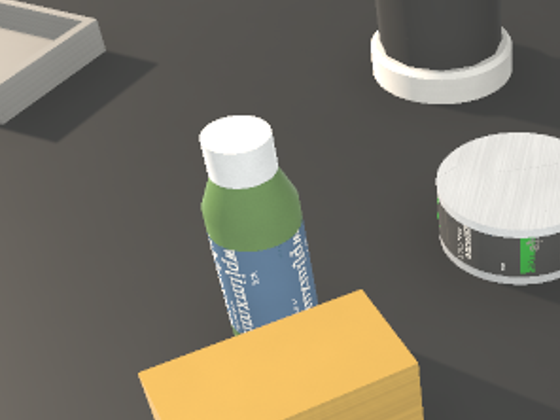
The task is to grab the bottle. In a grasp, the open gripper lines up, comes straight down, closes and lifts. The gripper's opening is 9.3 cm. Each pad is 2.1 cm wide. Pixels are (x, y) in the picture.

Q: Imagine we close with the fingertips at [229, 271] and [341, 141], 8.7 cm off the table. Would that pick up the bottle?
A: No.
